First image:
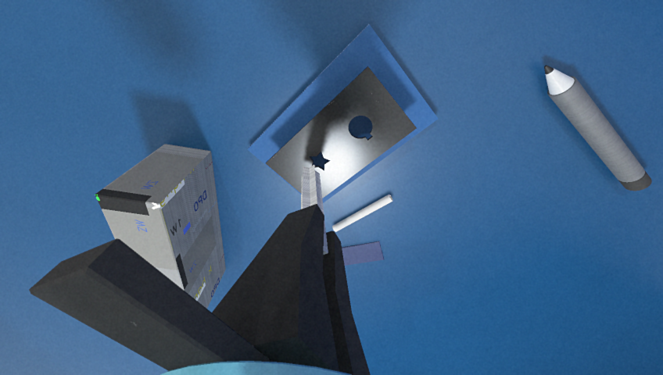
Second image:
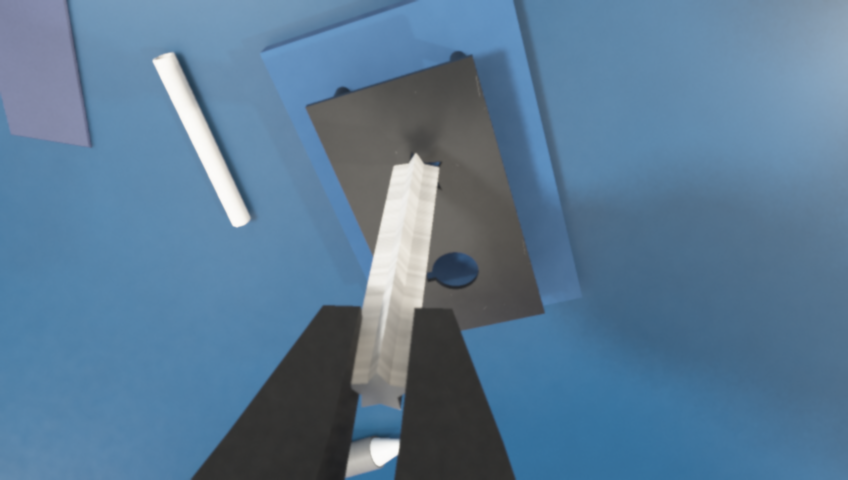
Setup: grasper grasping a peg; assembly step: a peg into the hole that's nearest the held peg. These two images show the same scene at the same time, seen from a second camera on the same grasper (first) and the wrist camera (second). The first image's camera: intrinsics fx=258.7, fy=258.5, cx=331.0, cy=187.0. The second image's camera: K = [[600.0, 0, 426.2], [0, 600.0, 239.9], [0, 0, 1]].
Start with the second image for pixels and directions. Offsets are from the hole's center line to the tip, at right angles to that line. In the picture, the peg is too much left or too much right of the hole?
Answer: Too much left
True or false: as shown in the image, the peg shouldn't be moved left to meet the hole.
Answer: True
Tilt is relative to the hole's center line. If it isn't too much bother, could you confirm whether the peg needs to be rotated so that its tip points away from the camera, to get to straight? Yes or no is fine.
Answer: Yes
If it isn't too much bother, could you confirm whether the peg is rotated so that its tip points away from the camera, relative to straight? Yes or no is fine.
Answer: No
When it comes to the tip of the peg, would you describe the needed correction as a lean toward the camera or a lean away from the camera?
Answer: Away
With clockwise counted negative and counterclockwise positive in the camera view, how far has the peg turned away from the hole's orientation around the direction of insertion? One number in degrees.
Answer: -18°
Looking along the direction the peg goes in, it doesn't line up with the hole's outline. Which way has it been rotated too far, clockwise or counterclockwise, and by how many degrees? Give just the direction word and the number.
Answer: clockwise 18
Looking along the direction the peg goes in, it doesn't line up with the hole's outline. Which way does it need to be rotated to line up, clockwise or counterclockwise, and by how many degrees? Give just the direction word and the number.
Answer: counterclockwise 18
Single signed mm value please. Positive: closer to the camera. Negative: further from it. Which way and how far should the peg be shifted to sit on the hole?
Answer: -5.8
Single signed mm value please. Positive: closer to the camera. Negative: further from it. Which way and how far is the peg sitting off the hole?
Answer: 5.8
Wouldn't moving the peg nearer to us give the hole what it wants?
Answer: No
